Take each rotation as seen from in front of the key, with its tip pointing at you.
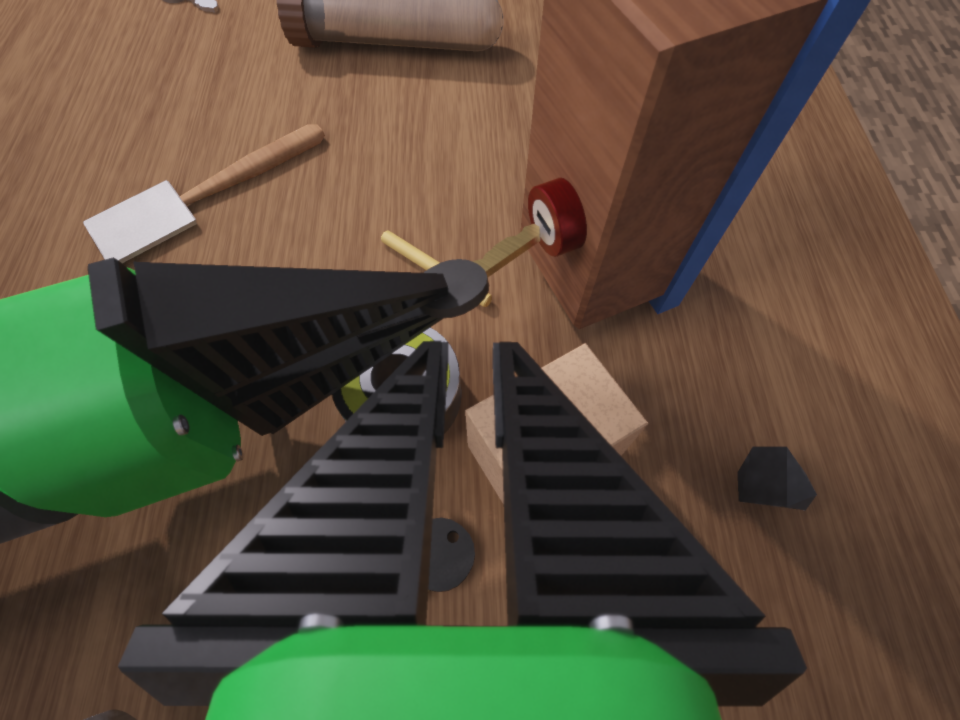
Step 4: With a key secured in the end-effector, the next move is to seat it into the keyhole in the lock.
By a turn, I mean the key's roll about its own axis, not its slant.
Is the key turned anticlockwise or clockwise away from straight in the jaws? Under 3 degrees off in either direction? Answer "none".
clockwise
